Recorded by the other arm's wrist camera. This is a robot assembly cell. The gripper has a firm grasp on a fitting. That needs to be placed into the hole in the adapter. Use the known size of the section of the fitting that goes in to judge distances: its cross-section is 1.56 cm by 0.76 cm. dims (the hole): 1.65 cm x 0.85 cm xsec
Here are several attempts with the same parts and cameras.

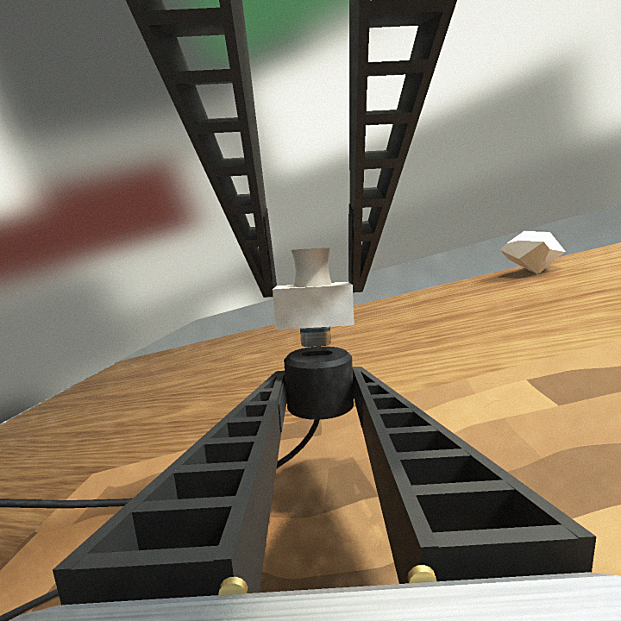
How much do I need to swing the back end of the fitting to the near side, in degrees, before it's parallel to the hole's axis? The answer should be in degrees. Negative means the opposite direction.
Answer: 0.0
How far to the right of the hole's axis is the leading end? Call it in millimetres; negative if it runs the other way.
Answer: 0.0
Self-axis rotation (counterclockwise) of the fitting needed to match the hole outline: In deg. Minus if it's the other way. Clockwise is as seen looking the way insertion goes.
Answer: 0.0
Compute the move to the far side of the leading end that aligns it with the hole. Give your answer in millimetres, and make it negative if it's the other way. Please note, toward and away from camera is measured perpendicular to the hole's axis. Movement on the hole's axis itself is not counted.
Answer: 0.0
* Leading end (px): (316, 344)
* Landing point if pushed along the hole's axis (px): (316, 353)

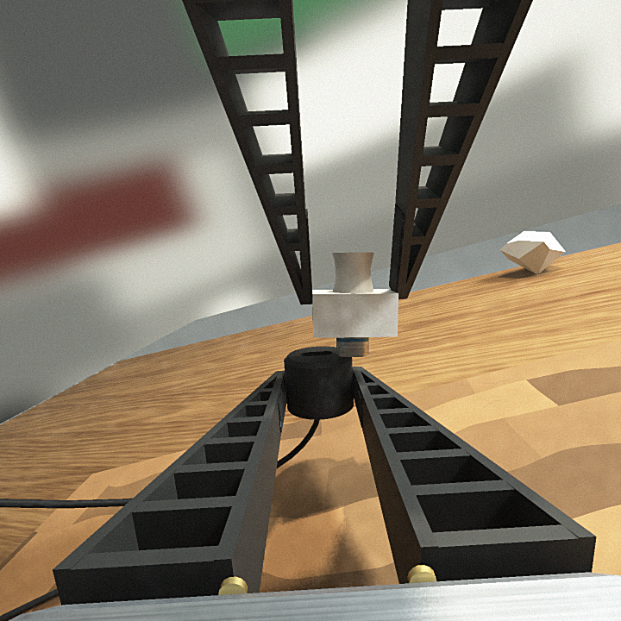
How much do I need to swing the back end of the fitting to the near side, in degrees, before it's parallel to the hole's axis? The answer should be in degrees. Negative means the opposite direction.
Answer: +0.1
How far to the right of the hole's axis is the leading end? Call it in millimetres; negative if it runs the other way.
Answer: +18.1
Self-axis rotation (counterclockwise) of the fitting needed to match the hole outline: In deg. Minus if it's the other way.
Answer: 0.0
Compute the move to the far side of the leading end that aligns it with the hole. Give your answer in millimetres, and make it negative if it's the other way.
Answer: +12.0
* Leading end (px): (352, 355)
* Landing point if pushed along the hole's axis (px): (352, 358)

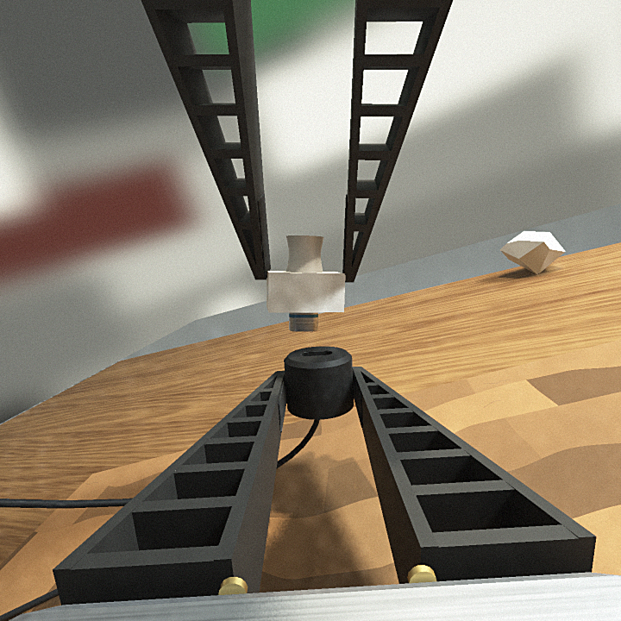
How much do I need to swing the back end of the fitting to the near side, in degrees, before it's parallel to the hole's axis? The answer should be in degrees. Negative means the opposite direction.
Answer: -0.4
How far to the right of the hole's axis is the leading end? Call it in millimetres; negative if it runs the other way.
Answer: -6.1
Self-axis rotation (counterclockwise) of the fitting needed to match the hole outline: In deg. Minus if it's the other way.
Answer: -10.5
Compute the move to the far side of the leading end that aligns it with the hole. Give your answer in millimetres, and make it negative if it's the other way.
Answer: -6.3
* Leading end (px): (303, 330)
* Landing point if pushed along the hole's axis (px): (304, 350)

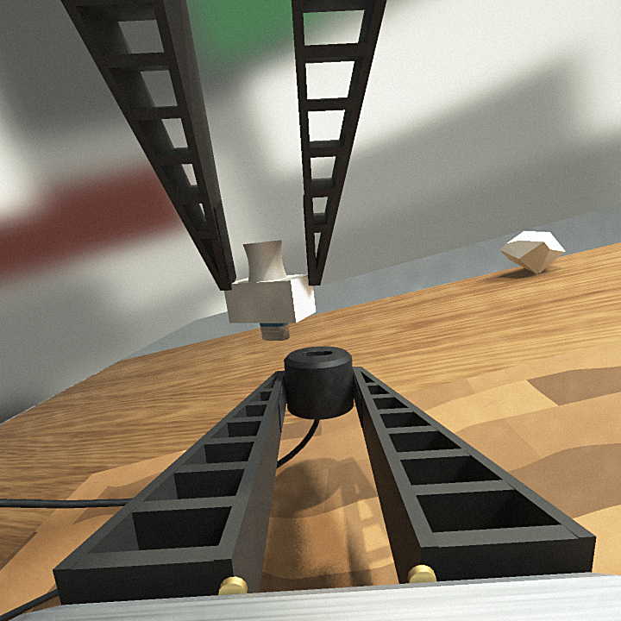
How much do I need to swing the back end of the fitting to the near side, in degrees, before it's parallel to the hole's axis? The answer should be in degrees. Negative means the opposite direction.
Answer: -3.0
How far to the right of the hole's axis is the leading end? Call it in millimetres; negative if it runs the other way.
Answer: -20.4
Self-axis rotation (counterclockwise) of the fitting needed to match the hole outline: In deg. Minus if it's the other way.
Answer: +24.7
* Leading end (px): (276, 338)
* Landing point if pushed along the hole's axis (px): (277, 355)

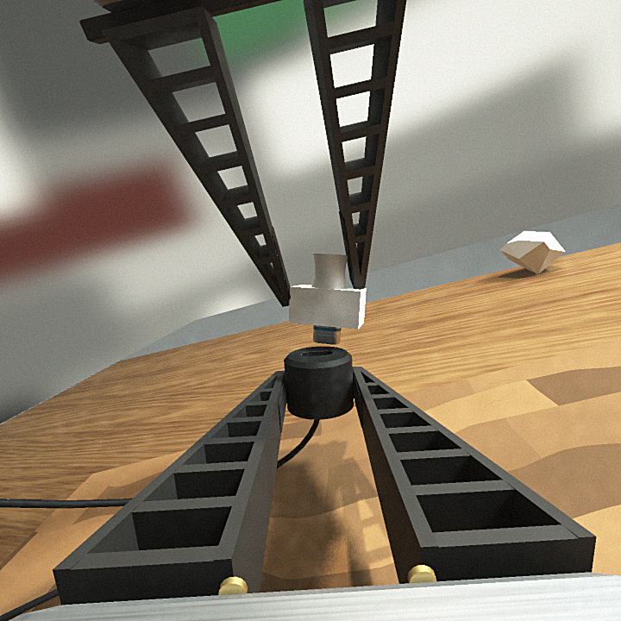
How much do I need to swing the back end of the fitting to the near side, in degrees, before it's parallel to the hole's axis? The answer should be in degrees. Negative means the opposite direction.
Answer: +0.5
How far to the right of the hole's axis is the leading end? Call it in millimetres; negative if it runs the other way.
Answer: +5.7
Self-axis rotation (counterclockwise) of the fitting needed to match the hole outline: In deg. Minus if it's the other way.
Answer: +15.6
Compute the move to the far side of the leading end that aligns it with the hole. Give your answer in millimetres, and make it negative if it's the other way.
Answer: -14.7
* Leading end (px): (326, 342)
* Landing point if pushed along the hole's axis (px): (326, 345)

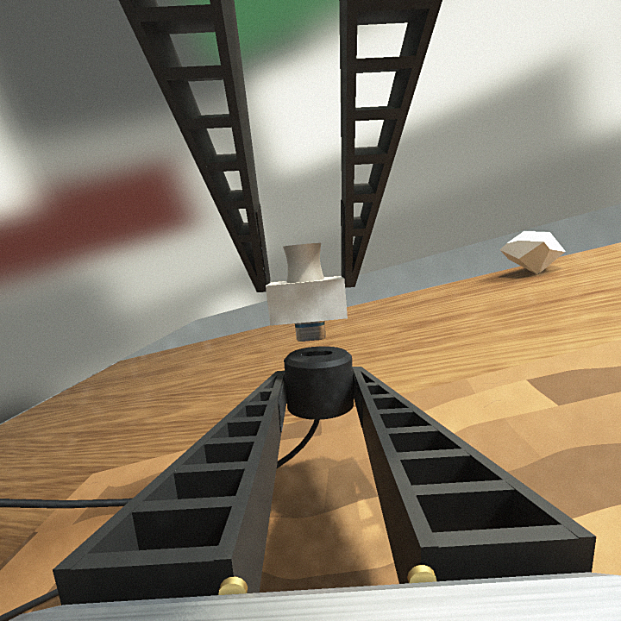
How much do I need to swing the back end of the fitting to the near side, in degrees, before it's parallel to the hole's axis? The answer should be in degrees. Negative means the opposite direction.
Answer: -0.5
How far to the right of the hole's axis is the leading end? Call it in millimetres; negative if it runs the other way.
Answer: -2.3
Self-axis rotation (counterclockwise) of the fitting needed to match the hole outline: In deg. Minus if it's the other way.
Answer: 0.0
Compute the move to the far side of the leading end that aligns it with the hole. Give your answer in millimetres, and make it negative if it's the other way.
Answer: -2.6
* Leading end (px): (311, 339)
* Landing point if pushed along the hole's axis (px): (312, 352)

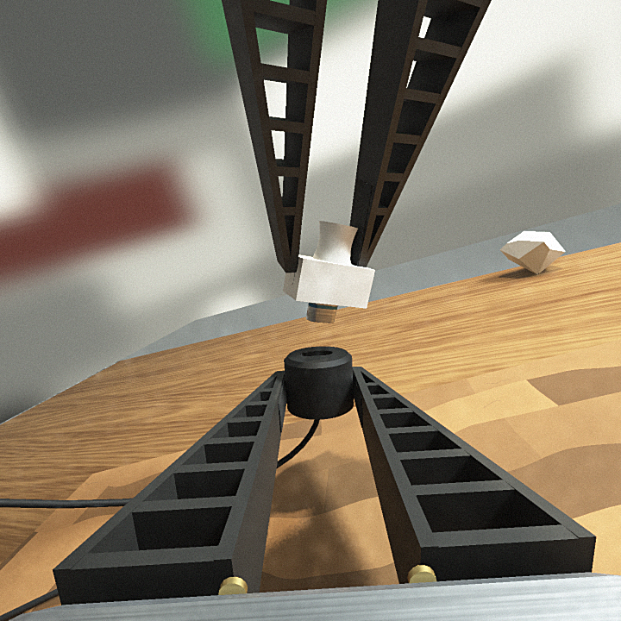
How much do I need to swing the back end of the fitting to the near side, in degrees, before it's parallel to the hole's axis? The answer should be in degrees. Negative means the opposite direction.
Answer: -3.6
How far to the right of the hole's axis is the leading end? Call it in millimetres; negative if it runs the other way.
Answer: +2.8
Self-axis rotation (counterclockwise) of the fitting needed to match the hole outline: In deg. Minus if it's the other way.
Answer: -21.4
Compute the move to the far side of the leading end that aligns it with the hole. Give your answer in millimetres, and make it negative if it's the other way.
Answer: -0.7
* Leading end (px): (320, 320)
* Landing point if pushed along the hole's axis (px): (321, 352)

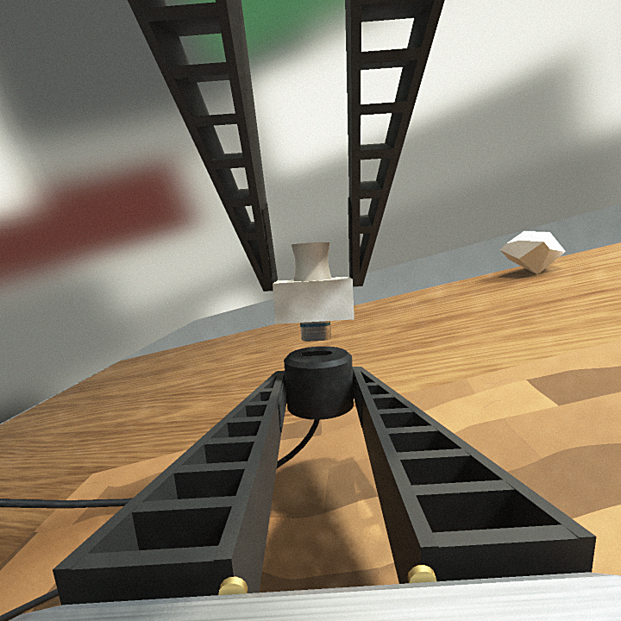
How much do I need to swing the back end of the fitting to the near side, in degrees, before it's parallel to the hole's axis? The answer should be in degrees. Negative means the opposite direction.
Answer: +0.2
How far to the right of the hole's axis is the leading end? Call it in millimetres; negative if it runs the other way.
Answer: +0.3
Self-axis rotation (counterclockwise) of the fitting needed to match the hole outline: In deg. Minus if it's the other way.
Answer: 0.0
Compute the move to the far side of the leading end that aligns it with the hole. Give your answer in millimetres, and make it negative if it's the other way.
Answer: -0.3
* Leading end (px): (316, 339)
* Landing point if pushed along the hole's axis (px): (317, 353)
